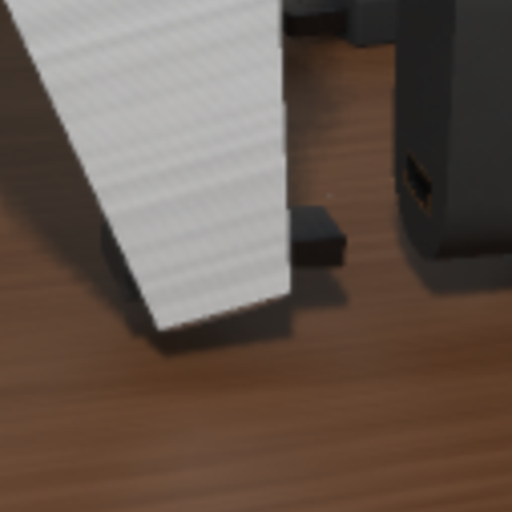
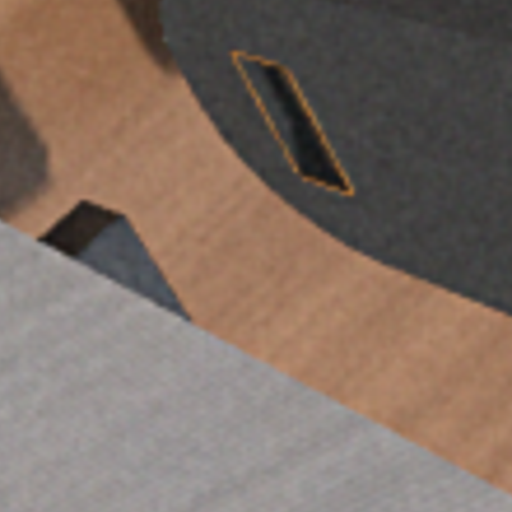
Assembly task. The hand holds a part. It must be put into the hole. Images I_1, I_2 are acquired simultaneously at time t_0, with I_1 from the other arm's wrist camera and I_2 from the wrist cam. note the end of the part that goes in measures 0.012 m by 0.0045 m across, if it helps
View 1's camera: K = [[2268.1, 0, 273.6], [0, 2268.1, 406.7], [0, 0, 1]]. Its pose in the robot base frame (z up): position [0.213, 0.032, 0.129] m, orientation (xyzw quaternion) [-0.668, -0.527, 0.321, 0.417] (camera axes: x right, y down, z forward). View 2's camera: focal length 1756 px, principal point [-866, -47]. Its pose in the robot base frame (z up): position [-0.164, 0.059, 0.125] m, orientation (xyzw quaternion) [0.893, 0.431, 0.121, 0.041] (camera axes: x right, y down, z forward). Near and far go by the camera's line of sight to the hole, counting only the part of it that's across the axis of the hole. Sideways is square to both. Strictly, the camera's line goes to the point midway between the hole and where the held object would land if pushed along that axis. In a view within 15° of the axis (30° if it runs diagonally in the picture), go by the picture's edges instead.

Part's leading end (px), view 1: [334, 235]
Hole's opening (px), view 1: [418, 183]
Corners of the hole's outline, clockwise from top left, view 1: [407, 151], [431, 182], [429, 214], [406, 183]
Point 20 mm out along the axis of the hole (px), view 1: [277, 192]
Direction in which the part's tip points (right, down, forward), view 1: [0.97, -0.05, 0.24]
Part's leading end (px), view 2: [139, 260]
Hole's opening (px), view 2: [292, 123]
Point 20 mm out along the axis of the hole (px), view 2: [84, 285]
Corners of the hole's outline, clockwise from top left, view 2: [233, 53], [284, 68], [352, 193], [300, 174]
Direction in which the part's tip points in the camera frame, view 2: [0.77, -0.64, 0.08]
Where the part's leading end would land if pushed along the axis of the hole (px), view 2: [270, 157]
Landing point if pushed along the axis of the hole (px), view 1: [427, 229]
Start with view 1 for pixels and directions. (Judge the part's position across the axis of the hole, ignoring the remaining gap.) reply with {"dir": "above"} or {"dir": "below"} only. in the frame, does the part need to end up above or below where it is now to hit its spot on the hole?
{"dir": "above"}
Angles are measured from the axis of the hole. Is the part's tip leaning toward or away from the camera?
It's leaning away from the camera.
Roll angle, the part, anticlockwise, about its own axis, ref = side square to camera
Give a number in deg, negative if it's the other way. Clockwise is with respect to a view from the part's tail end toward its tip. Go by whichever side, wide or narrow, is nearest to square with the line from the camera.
-22.2
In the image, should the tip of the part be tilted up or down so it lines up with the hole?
up
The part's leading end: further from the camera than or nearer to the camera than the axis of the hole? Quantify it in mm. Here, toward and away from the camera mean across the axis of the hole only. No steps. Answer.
Nearer, 3.1 mm
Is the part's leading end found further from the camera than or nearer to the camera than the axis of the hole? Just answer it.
Nearer
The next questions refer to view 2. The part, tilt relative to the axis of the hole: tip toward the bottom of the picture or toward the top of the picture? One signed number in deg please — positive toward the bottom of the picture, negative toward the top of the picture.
-3.5
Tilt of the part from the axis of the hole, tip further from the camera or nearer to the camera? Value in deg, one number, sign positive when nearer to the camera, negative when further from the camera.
-1.2
